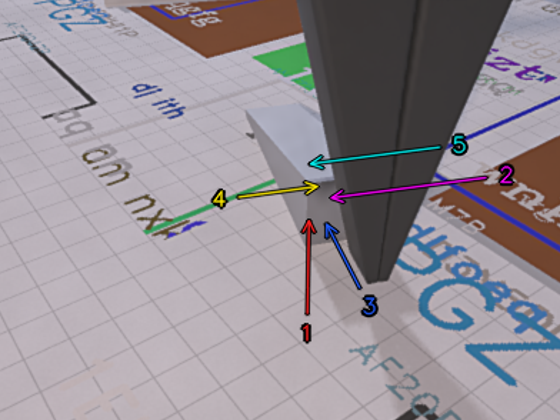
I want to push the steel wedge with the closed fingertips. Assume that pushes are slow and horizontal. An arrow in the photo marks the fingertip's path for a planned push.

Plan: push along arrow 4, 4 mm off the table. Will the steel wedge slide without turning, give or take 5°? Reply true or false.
false
